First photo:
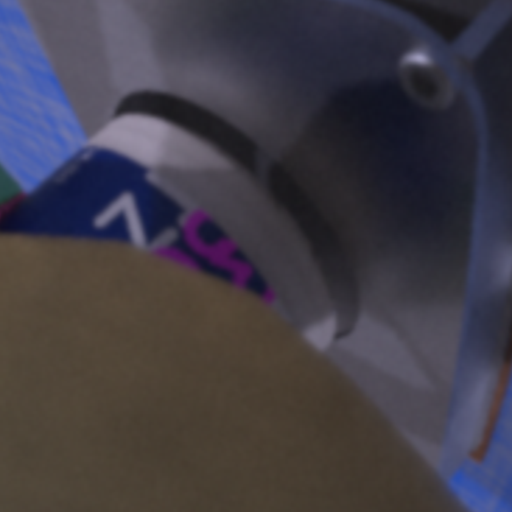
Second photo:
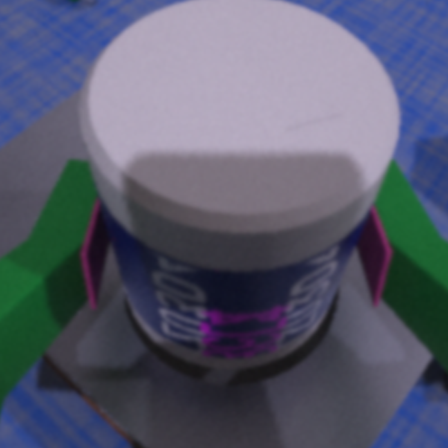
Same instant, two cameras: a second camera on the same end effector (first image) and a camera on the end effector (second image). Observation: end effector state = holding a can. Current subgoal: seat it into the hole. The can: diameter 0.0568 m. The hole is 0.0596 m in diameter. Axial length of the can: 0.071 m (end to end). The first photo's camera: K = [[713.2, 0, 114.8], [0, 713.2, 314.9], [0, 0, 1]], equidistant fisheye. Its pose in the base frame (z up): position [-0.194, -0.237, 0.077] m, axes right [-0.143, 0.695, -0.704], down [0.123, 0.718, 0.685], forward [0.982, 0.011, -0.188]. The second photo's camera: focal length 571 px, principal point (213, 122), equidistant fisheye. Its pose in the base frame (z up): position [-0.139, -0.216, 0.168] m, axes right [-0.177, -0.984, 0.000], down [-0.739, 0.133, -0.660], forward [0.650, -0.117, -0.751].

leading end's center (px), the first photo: (221, 232)
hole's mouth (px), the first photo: (228, 223)
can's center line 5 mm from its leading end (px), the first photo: (202, 250)
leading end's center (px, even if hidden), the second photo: (229, 271)
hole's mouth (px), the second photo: (231, 280)
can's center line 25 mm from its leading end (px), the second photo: (232, 224)
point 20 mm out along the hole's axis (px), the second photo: (233, 244)
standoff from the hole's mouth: 0.2 cm
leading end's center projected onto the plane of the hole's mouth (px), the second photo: (229, 274)
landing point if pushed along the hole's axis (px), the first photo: (226, 227)
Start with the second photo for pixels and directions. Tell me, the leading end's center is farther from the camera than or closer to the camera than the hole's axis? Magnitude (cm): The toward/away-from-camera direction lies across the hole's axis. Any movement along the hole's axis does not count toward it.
0.2 cm farther
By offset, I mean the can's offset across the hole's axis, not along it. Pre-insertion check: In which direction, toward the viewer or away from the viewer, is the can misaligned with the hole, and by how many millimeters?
Away from the viewer, 2 mm
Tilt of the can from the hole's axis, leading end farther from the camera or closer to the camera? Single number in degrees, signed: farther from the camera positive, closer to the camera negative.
0
